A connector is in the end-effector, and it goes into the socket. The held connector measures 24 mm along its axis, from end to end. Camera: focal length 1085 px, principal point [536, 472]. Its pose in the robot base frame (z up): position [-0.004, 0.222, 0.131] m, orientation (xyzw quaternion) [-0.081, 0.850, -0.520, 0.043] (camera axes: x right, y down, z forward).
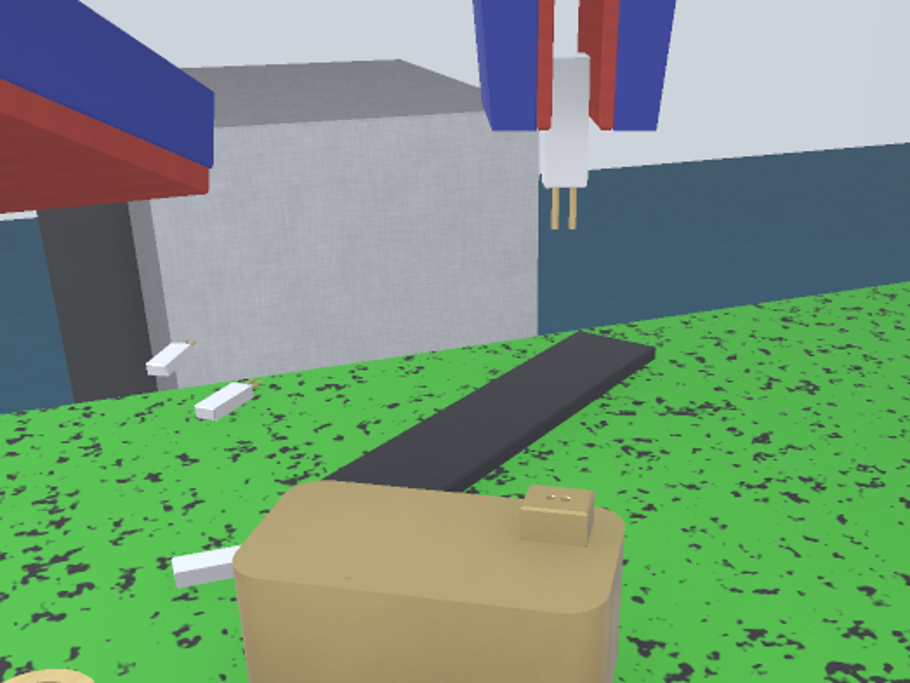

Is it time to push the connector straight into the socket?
No. Turn the connector 17° clockwise, as seen from its rear end. Then slide it straight in.
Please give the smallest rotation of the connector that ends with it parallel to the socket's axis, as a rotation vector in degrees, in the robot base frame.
[0, -1, 0]
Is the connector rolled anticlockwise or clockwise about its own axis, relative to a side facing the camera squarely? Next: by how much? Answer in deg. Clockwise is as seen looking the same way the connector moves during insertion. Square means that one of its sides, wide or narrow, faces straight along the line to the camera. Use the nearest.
Hard to tell from this view: somewhere between 1° anticlockwise and 35° anticlockwise. A closer look or another angle would help.
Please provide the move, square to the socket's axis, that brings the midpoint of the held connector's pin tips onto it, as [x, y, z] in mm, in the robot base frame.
[0.0, 0.0, 0.0]
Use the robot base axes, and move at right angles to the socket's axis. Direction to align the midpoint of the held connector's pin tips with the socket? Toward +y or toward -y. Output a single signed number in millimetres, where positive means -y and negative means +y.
0
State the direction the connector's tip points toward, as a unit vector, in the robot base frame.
[-0.01, 0.01, -1.00]
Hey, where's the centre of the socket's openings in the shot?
[558, 498]
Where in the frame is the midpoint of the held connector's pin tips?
[563, 228]
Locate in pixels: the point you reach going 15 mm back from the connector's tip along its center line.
[565, 121]
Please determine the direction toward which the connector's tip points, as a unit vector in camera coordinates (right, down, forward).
[0.00, 0.89, 0.45]
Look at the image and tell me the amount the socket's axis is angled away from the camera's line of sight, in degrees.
62
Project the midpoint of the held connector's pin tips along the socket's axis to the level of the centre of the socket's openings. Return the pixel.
[557, 498]
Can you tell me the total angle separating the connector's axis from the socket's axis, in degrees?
1
